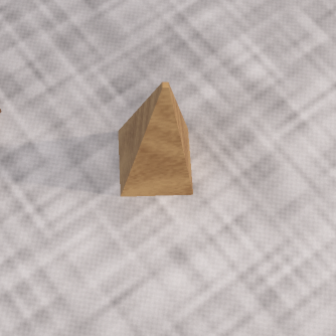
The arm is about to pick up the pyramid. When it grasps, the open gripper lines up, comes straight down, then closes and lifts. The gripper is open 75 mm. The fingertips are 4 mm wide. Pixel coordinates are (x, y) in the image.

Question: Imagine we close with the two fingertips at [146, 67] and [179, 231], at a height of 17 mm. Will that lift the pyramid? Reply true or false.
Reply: true
